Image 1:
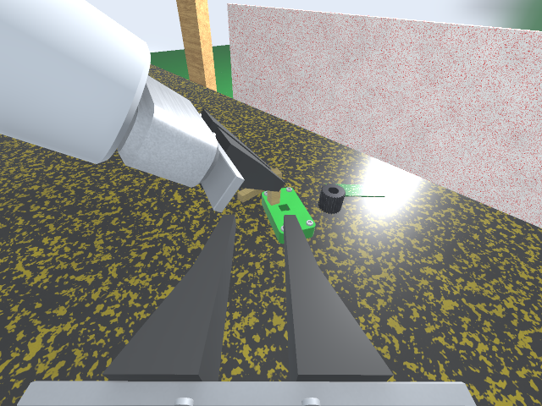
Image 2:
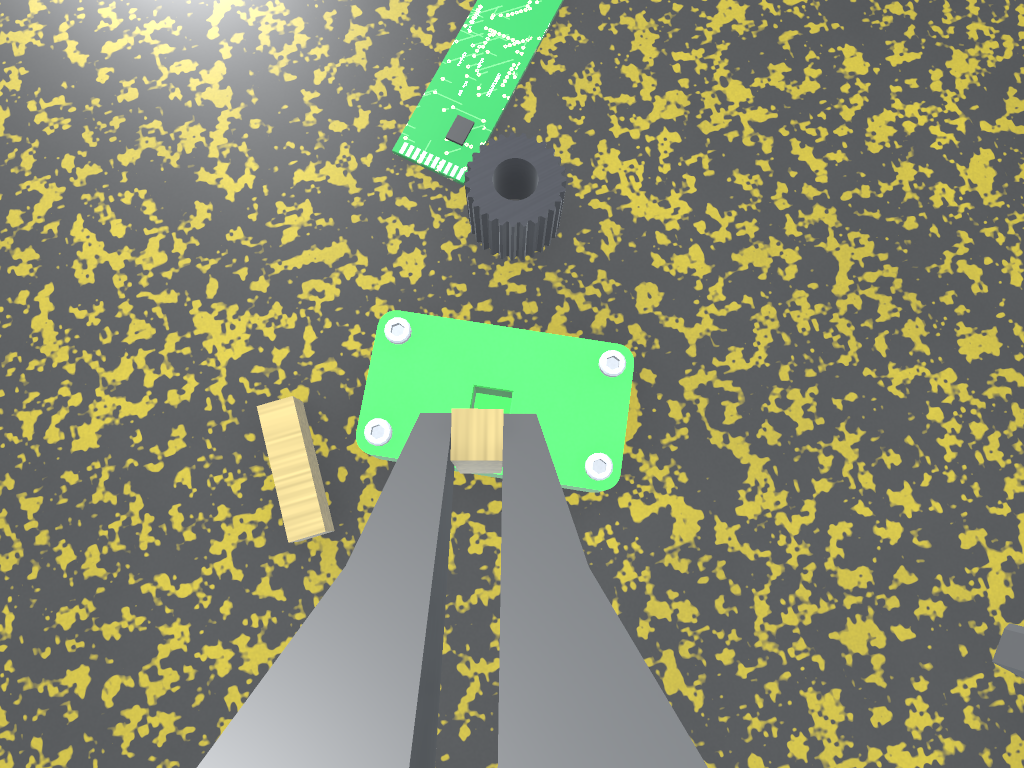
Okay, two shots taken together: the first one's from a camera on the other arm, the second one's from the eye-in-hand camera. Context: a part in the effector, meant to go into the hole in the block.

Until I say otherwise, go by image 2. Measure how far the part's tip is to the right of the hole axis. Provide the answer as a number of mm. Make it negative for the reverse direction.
-1.9
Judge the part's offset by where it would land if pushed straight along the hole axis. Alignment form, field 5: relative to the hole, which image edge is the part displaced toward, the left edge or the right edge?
Left edge
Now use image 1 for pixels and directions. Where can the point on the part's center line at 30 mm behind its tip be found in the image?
(274, 176)
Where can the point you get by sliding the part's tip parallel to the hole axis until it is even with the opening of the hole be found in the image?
(272, 209)
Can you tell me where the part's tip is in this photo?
(273, 201)
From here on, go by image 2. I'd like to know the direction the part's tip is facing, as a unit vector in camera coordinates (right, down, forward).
[-0.02, 0.20, 0.98]
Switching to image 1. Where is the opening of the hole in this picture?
(284, 207)
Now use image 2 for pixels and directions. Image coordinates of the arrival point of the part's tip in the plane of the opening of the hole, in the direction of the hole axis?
(482, 457)
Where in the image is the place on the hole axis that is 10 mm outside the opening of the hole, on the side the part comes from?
(489, 401)
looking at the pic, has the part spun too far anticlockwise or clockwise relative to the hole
anticlockwise
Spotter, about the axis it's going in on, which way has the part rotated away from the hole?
Counterclockwise
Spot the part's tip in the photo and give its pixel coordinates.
(481, 452)
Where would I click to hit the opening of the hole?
(490, 408)
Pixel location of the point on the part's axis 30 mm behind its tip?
(477, 437)
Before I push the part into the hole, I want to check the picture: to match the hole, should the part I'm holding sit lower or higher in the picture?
higher
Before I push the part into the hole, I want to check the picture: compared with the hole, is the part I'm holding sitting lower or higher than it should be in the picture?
lower
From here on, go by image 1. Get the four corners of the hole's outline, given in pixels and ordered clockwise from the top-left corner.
(278, 205), (286, 203), (290, 209), (281, 211)
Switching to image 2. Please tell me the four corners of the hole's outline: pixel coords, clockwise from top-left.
(474, 386), (512, 392), (506, 429), (468, 424)
